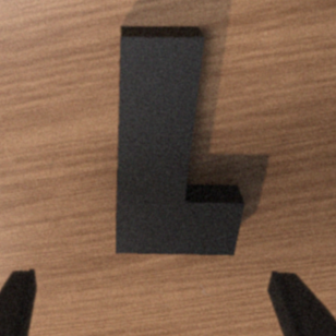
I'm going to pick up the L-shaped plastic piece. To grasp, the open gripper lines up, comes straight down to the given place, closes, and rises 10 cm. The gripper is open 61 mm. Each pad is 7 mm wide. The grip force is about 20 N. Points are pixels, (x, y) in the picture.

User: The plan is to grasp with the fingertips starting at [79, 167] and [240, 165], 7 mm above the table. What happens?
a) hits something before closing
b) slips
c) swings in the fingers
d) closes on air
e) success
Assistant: e
